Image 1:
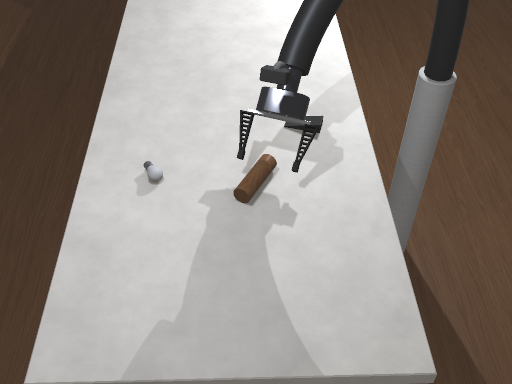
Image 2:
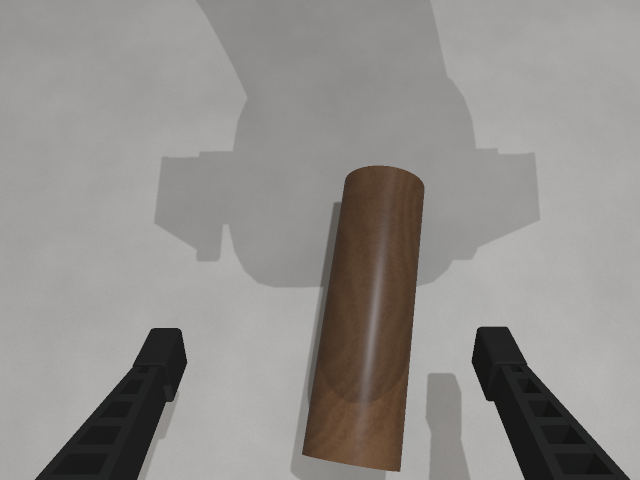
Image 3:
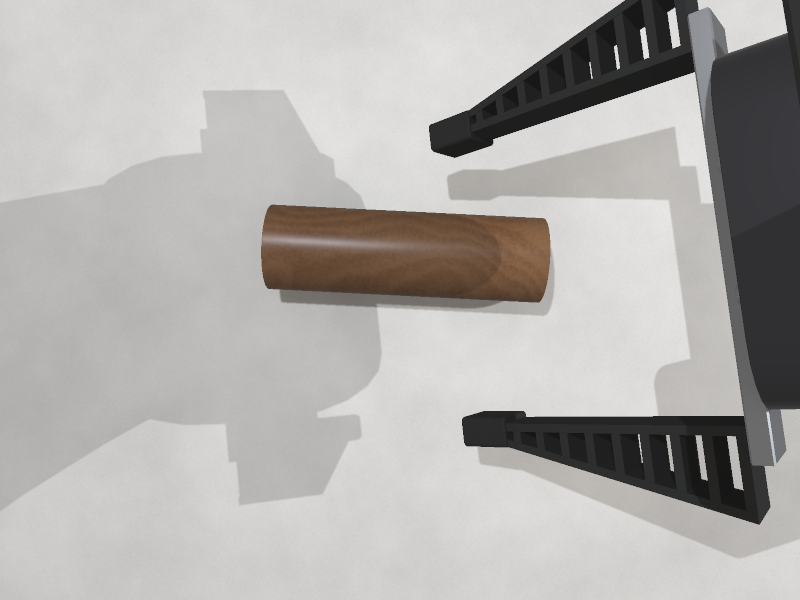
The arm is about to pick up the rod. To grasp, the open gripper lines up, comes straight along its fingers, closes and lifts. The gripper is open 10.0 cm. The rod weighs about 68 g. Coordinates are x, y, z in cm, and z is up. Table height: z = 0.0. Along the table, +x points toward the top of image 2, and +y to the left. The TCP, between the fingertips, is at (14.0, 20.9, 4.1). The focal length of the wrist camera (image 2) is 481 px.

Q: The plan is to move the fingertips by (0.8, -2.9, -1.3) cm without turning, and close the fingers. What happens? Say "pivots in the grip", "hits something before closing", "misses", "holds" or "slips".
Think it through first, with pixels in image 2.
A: Open fingertips: (271, 331) and (538, 330)
Their height above the table: 2.8 cm
Way in: clear.
The fingers overlap it by 2.0 cm from their tips.
Width at the pads: 3.3 cm
Once gripped, the pads press on it about 15° from head-on.
Weight: about 68 g
Center of mass: (369, 309)
The pads can hold that.
Answer: holds

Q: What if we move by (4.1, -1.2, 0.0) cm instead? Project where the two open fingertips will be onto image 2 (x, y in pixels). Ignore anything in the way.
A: (227, 236) and (491, 234)

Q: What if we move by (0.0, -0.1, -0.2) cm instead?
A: (189, 347) and (474, 346)

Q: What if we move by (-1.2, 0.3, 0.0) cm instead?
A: (172, 381) and (468, 380)
